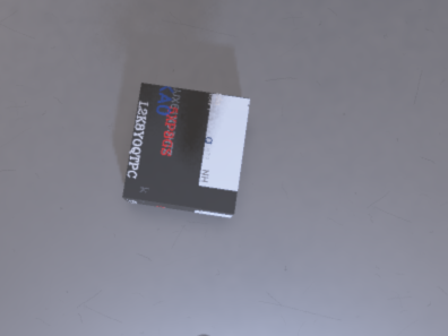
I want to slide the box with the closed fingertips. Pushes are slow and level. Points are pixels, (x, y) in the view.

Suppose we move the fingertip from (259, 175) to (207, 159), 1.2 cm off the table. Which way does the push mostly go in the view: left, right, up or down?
left

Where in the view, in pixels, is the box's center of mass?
(187, 151)

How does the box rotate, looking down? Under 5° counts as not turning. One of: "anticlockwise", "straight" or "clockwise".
straight
